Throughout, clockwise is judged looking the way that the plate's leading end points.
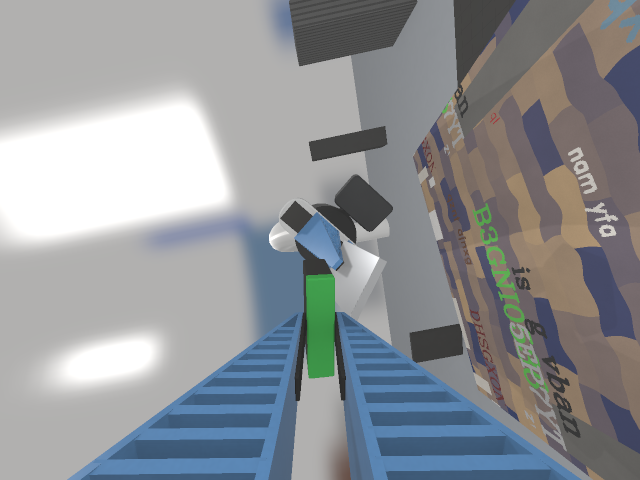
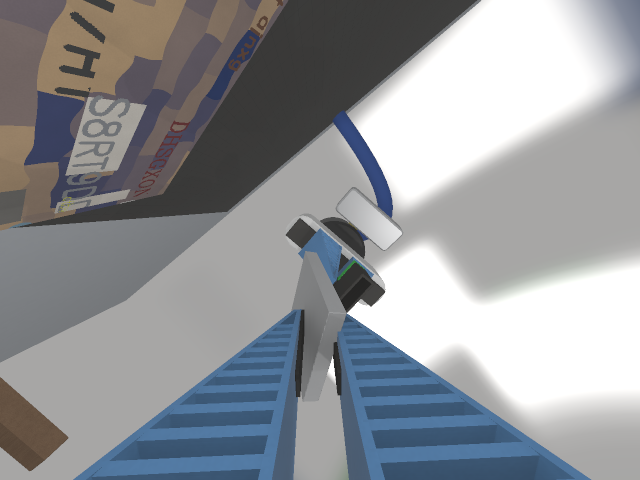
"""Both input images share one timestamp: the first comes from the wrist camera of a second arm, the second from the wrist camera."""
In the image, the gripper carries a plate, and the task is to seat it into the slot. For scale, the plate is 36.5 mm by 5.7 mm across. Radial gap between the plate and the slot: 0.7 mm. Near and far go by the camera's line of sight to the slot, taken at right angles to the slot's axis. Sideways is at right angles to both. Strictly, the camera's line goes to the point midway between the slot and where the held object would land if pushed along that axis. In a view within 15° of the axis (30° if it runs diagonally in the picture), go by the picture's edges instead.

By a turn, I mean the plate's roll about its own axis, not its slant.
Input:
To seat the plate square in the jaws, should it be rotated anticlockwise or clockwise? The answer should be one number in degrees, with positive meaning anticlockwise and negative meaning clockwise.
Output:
+14.7
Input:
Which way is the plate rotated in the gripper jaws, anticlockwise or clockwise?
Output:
Clockwise
